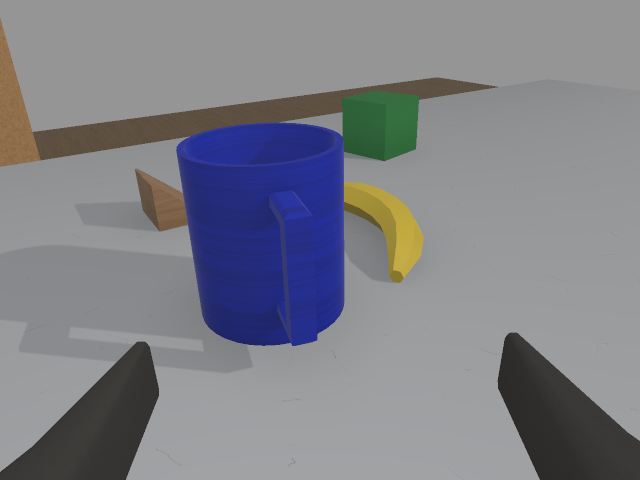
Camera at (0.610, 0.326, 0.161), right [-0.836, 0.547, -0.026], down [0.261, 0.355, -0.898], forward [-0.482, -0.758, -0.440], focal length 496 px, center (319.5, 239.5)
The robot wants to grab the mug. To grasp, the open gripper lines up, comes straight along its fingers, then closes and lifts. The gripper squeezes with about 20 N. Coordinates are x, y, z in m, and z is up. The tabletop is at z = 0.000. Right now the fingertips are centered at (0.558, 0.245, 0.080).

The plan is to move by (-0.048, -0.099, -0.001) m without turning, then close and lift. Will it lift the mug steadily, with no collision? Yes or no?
Yes

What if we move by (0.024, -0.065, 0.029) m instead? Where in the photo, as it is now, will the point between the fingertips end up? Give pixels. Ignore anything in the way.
(133, 198)

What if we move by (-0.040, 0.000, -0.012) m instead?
(440, 343)

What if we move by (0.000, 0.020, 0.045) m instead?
(384, 224)

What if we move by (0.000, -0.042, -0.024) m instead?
(257, 351)
